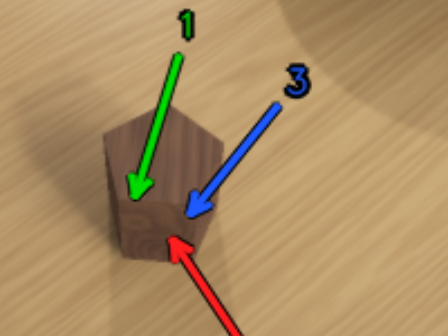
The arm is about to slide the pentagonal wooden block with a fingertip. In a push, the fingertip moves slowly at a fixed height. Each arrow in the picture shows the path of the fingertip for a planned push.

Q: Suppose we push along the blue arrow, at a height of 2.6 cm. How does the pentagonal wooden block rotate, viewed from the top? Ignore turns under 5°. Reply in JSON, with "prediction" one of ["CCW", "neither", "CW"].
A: {"prediction": "CW"}

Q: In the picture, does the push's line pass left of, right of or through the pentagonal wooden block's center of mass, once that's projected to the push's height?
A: Right of it

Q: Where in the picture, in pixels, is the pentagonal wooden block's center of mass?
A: (161, 188)

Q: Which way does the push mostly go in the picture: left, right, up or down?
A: down
